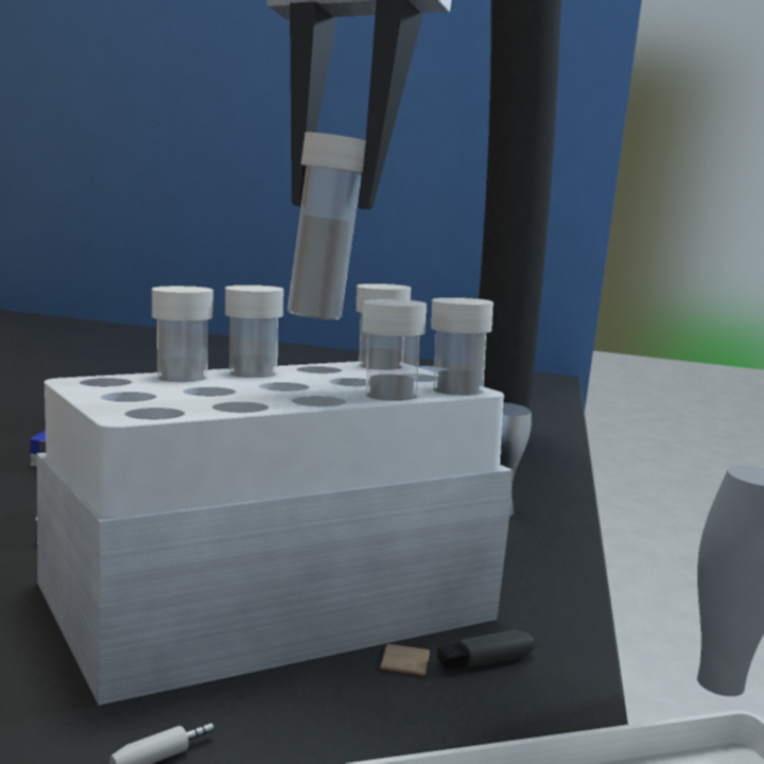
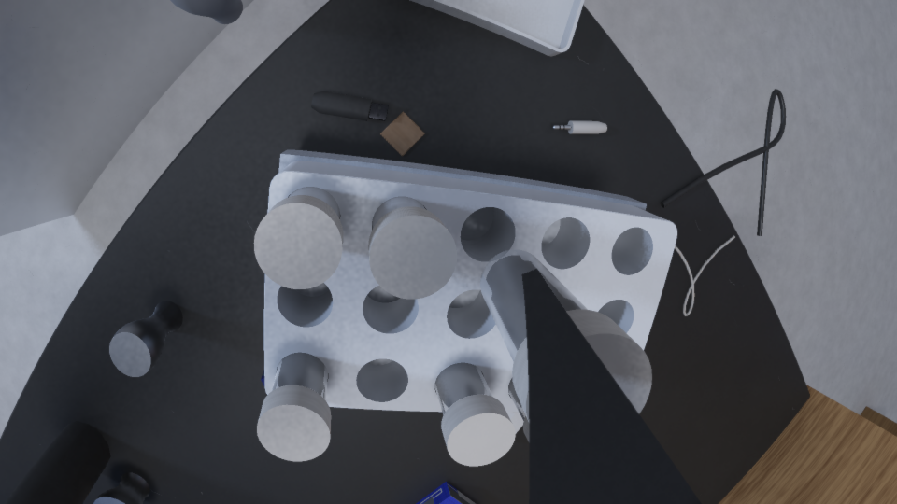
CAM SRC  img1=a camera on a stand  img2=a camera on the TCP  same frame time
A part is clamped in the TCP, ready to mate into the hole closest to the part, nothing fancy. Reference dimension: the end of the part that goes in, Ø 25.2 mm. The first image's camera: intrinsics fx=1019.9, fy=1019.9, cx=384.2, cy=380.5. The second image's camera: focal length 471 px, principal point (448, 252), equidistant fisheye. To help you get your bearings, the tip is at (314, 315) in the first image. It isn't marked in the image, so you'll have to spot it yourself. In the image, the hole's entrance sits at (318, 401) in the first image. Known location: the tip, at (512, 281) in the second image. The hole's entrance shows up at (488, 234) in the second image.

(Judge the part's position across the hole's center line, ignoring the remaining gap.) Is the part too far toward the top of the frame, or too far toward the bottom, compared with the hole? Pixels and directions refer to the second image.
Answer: Too far toward the bottom
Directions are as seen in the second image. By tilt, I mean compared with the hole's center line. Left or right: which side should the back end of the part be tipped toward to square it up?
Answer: Right
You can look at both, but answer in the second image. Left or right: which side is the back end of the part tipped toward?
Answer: Left
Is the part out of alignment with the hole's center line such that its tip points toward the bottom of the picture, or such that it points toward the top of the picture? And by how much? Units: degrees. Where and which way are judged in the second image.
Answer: 3 degrees down
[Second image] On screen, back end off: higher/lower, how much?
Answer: Higher, 3°
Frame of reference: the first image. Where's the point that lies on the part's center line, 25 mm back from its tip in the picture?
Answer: (321, 262)
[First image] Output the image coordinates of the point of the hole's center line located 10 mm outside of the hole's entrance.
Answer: (319, 380)
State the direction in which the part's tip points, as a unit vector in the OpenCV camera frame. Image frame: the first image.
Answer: [-0.14, 0.98, 0.15]
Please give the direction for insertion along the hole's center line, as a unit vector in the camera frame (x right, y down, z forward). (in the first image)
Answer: [-0.04, 0.98, 0.18]
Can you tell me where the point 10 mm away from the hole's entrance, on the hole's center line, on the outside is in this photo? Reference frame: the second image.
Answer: (494, 241)
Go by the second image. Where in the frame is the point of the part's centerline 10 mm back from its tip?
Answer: (518, 289)
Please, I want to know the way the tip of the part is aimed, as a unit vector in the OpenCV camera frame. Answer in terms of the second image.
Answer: [-0.09, -0.25, 0.96]
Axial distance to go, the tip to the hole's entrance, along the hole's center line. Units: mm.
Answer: 39.7 mm
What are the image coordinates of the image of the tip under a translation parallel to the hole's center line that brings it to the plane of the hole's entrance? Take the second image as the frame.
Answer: (485, 250)
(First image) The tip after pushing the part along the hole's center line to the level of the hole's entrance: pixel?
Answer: (312, 398)
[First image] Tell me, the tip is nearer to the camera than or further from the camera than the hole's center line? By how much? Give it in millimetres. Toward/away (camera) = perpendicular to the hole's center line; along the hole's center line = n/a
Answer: 6.5 mm further
